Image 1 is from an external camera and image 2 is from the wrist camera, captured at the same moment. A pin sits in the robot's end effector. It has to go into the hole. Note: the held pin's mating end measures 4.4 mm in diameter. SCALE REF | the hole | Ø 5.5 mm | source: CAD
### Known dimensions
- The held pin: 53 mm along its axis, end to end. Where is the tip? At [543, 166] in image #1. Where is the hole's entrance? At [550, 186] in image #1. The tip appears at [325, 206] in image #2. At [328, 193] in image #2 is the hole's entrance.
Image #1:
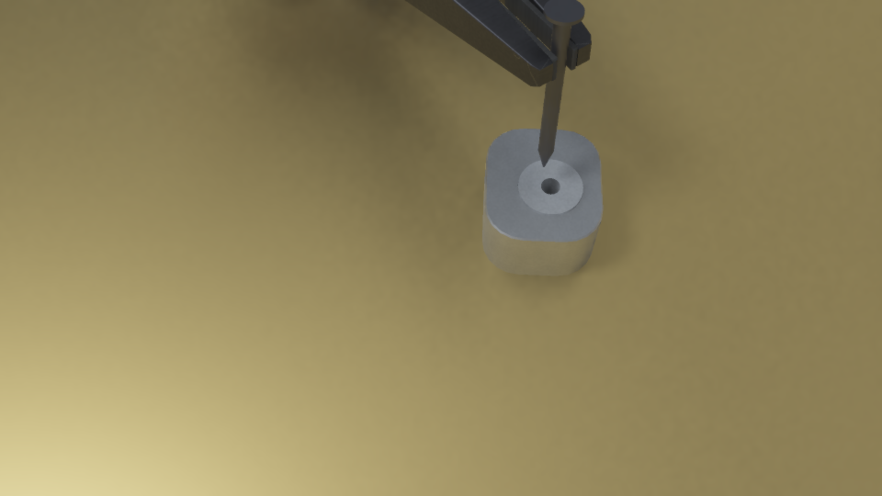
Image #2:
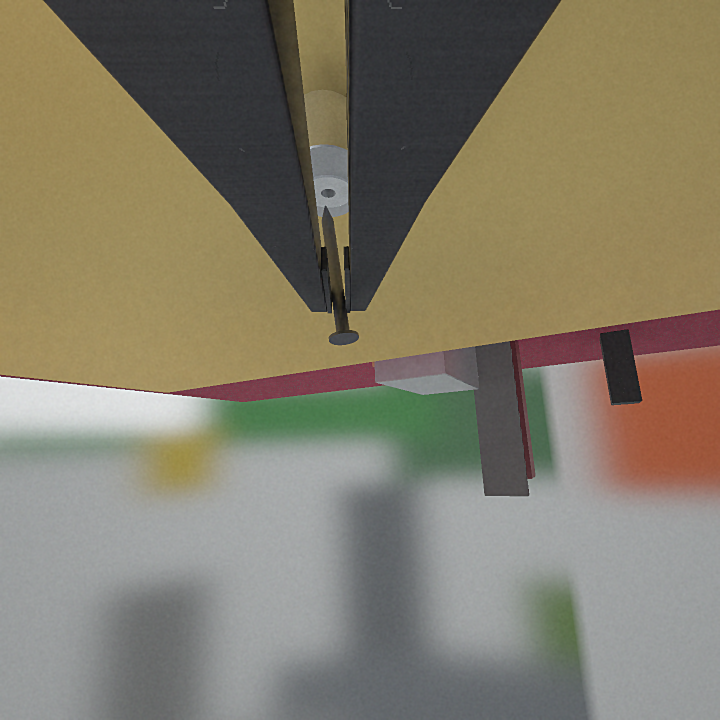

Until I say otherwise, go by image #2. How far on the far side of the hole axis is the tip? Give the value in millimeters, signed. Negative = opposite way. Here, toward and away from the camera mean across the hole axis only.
-3

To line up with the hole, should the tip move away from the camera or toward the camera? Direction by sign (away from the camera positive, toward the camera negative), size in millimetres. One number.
+3

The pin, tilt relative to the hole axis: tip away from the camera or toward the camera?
away

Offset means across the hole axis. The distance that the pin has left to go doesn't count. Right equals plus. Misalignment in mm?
-1 mm

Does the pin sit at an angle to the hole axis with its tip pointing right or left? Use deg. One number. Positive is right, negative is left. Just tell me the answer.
-5

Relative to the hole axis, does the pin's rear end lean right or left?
right
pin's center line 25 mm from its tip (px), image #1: [552, 99]
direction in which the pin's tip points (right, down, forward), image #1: [0.00, 0.62, 0.78]
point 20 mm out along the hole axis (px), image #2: [329, 242]
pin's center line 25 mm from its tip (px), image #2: [333, 264]
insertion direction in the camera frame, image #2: [-0.04, -0.97, 0.22]
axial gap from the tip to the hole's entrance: 7 mm
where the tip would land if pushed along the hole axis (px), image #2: [325, 188]
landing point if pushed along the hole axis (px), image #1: [541, 180]

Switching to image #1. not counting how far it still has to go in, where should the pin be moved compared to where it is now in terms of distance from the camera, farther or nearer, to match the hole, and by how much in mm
nearer, 1 mm
